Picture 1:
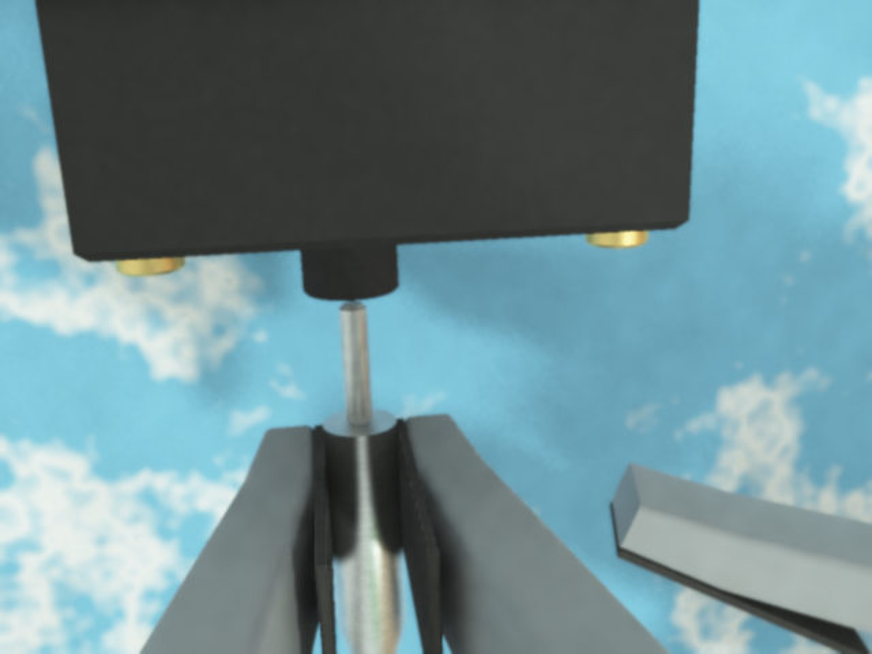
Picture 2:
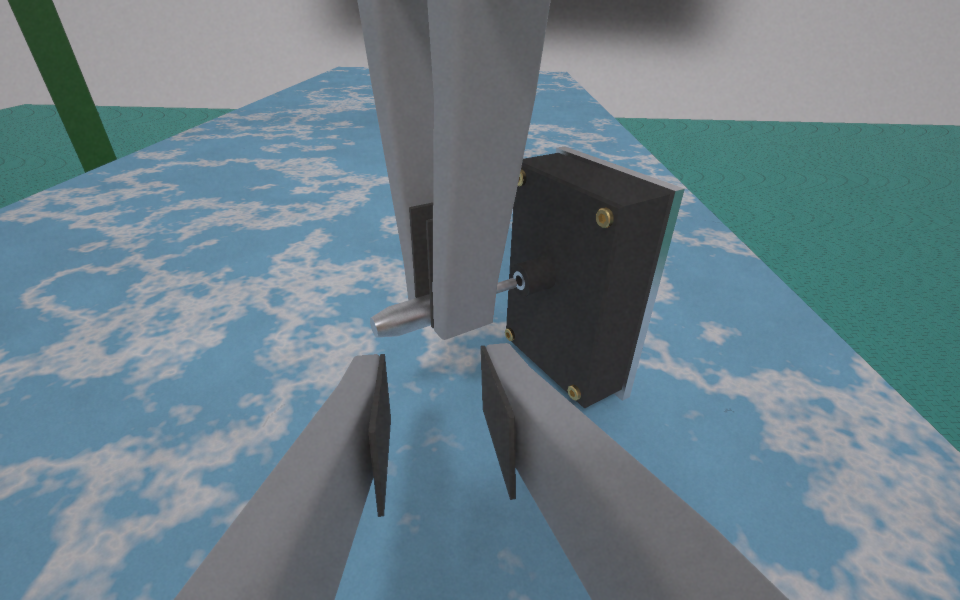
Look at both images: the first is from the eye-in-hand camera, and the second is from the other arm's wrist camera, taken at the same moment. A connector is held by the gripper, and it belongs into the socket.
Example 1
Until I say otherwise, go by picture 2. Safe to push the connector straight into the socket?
Yes. It's lined up and straight, so slide it straight in.
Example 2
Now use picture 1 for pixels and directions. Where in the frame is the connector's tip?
(352, 303)
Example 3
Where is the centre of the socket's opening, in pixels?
(351, 290)
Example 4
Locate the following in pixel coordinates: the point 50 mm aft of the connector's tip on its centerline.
(371, 611)
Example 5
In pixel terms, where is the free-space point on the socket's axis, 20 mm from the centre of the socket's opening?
(359, 422)
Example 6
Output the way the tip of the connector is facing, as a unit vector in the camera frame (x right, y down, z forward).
[-0.03, -0.96, -0.28]
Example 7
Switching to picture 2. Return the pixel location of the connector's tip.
(515, 282)
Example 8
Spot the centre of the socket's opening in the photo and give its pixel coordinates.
(519, 280)
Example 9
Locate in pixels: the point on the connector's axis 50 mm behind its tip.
(397, 320)
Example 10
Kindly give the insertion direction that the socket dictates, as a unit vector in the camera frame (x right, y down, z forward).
[0.85, -0.28, 0.45]
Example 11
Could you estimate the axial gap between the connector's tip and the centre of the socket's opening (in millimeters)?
2 mm
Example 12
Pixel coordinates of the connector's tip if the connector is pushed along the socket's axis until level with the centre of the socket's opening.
(519, 281)
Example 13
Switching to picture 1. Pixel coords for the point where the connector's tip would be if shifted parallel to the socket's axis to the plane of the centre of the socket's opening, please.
(351, 289)
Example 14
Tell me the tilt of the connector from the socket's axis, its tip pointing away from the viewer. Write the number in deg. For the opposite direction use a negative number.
0
